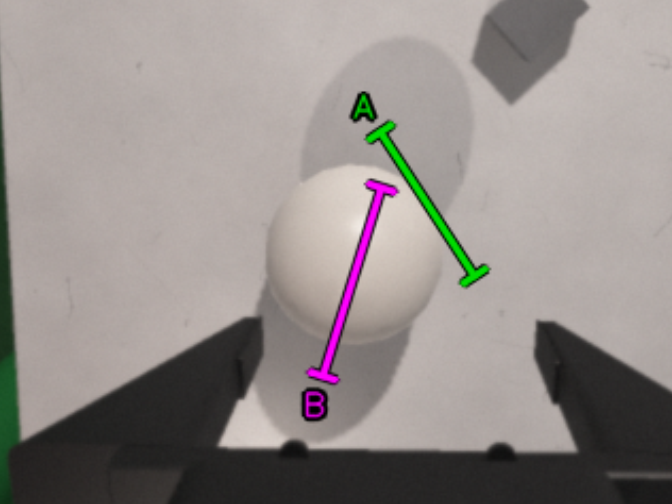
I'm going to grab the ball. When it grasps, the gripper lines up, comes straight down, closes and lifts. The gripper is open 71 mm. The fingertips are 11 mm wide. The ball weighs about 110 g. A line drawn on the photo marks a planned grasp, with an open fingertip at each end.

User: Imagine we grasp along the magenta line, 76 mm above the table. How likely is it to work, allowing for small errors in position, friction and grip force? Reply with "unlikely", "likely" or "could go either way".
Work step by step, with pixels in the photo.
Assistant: Open fingertips: (323, 376) and (381, 187)
Way in: clear.
Between the pads: nothing. They close 5 mm short of it.
Answer: unlikely
